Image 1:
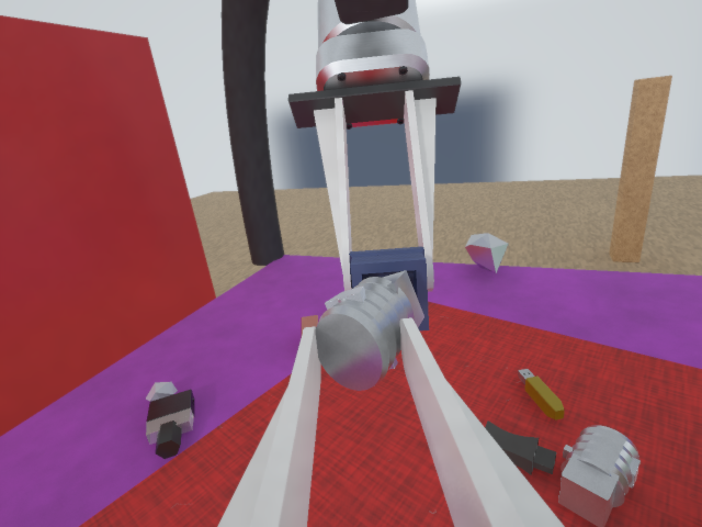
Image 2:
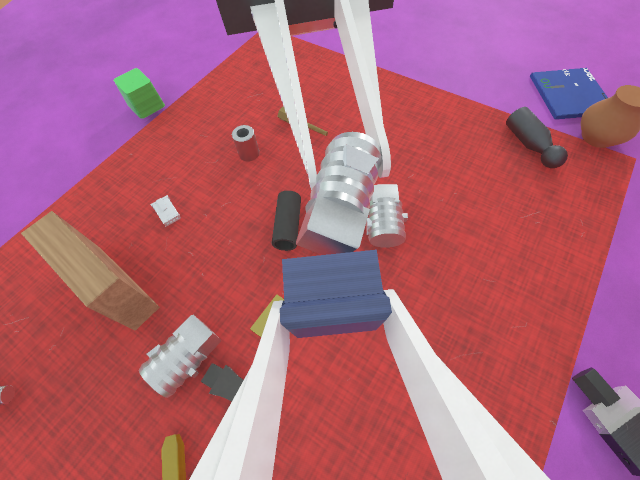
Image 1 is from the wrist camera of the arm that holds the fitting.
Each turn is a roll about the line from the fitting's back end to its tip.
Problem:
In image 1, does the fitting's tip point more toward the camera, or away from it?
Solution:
away

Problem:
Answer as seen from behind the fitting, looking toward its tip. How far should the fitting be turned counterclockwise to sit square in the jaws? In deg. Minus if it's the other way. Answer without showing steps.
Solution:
-19
